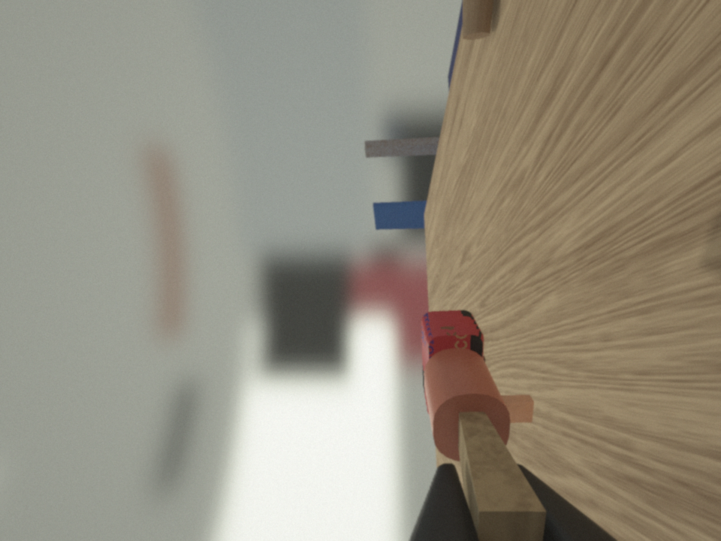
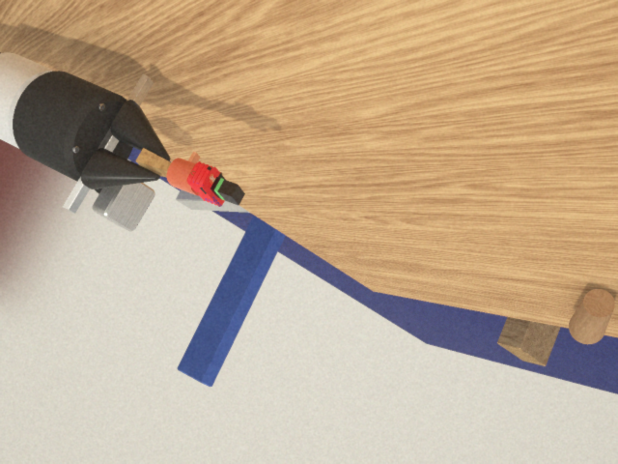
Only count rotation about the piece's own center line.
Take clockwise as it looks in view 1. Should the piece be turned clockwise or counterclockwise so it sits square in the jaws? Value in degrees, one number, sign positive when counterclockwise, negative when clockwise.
-4.4
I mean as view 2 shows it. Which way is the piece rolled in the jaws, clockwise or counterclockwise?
Clockwise
